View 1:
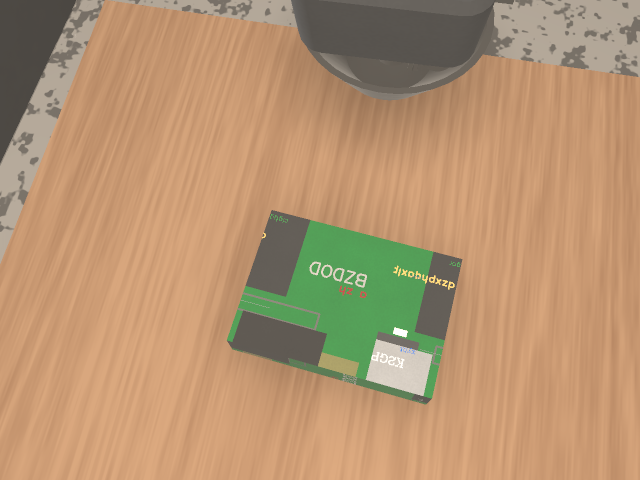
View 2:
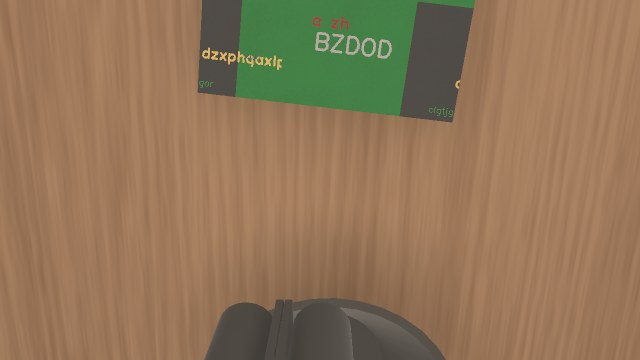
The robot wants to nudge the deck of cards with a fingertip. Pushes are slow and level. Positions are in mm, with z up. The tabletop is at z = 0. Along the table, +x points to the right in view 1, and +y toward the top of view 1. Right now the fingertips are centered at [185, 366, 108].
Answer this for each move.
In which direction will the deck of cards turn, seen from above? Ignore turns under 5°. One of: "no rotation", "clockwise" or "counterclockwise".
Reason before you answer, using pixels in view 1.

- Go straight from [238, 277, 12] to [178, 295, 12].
Center of mass: [346, 304]
Path: [516, 348] to [381, 312]
The line of the push goes through the center of mass.
That leaves almost no lever to turn it.
Answer: no rotation
